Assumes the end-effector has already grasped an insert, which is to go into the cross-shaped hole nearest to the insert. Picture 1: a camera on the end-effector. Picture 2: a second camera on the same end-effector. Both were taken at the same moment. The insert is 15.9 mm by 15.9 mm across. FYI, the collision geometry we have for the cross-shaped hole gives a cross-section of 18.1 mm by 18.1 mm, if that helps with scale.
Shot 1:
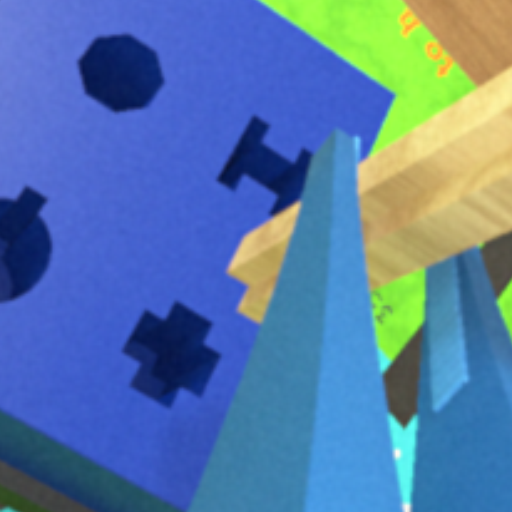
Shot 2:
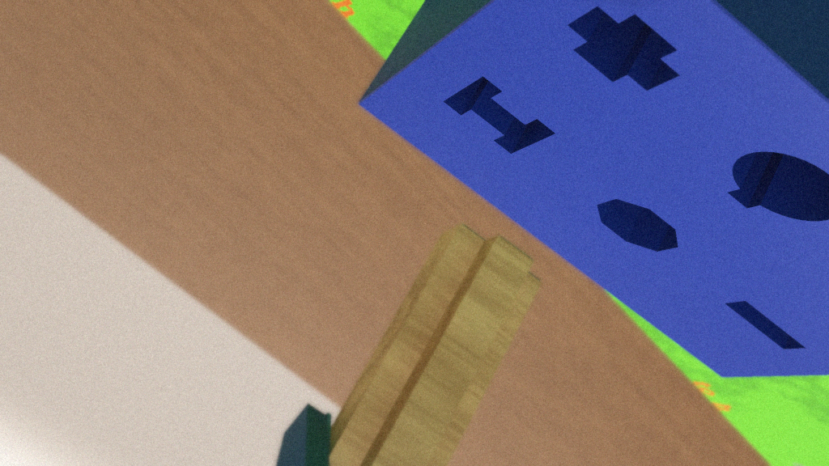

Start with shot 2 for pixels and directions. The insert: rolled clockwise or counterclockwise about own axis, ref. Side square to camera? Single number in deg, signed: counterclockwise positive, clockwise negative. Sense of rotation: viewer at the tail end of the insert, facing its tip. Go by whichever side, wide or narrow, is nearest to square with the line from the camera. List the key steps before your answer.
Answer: Across its tip, its midline runs from (455, 227) to (529, 281)
Square to the camera, that would run from (450, 232) to (535, 278)
So it's rolled about 19° clockwise
Final answer: -19
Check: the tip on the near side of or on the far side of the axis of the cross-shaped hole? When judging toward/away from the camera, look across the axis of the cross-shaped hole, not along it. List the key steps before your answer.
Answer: Shot 2: tip at (492, 255), cross-shaped hole at (623, 50)
Shot 1: tip at (273, 278), cross-shaped hole at (172, 353)
Let g be the gap along the axis, d the offset away from shot 2's camera, and s the offset to the right in shot 2
s ≈ -2.2 mm
In shot 2 it looks 36.5 mm out along the axis: 0.83 g + 0.56 d = 36.5
In shot 1 it looks -2.5 mm across the axis (down is positive): -0.81 d - 0.59 s = -2.5
Solving: g = 40.8 mm, d = 4.7 mm
Final answer: Far side
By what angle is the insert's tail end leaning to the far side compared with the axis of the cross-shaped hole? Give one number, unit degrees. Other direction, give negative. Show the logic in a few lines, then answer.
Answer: If it were straight, the insert would be seen about 69° from end-on
It's seen about 67° from end-on
Its tail end leans 69 - 67 = 2° to the near side, so its tip points to the far side
Final answer: -2
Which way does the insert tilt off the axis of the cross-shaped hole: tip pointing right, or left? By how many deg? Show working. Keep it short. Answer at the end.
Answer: Tip at (492, 255)
30 mm back along its center line: (401, 422)
If it were straight, that would be at (398, 423)
The difference has a component of 2.3 px right
At about 6.91 px/mm, that's 2.3 / 6.91 = 0.3 mm
Its tail end leans asin(0.3 / 30) = 1° that way, so its tip points left
Final answer: 1° left
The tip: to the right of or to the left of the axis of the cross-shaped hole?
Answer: Left
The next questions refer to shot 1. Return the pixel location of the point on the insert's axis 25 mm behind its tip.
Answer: (340, 243)
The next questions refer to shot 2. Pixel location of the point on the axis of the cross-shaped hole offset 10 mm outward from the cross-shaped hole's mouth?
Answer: (597, 96)
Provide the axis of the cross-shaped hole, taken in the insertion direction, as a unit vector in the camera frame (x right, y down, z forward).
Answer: [0.48, -0.81, 0.33]
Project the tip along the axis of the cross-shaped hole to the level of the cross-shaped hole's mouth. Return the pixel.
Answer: (603, 57)
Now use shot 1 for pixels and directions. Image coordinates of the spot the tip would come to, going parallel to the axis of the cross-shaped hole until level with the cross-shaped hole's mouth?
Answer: (187, 330)
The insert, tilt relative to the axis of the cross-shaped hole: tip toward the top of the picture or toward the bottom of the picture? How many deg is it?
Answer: 1° up
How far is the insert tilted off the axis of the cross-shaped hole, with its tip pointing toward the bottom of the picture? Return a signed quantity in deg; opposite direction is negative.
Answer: -1
